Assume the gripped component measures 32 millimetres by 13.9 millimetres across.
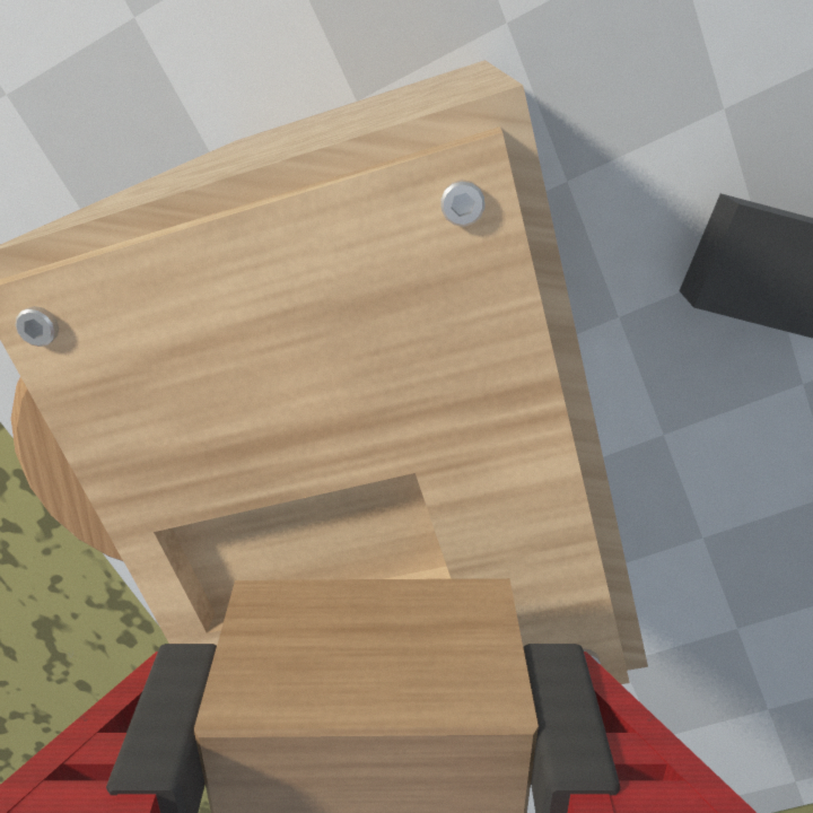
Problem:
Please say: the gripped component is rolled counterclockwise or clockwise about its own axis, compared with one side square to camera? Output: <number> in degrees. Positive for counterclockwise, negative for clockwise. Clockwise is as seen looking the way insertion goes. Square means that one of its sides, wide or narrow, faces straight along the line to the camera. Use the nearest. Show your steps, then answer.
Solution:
Across its leading end, its midline runs from [246, 621] to [501, 619]
Square to the camera, that would run from [245, 616] to [500, 623]
So it's rolled about 3° counterclockwise
Final answer: 3

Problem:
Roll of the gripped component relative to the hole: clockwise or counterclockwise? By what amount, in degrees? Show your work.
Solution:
Across its leading end, its midline runs from [246, 621] to [501, 619]
Matched to the hole, that would run from [255, 647] to [498, 591]
So it's rolled about 17° clockwise
Final answer: 17° clockwise

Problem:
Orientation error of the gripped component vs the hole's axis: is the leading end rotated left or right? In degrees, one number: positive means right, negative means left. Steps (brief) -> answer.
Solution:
Leading end at [374, 620]
20 mm back along its center line: [368, 769]
If it were straight, that would be at [353, 762]
The difference has a component of 16.6 px right
At about 10.2 px/mm, that's 16.6 / 10.2 = 1.6 mm
Its rear end leans asin(1.6 / 20) = 5° that way, so its leading end points left
Final answer: -5

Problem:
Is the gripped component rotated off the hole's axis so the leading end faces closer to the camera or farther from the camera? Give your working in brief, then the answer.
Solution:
If it were straight, the gripped component would be seen about 42° from end-on
It's seen about 45° from end-on
Its rear end leans 45 - 42 = 3° farther from the camera, so its leading end points closer to the camera
Final answer: Closer

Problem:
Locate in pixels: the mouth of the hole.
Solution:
[303, 558]

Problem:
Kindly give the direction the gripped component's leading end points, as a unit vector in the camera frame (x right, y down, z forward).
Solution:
[-0.01, -0.48, 0.88]

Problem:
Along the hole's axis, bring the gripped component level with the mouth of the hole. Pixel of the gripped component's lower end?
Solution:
[380, 574]

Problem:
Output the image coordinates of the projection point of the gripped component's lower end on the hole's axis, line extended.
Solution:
[290, 602]
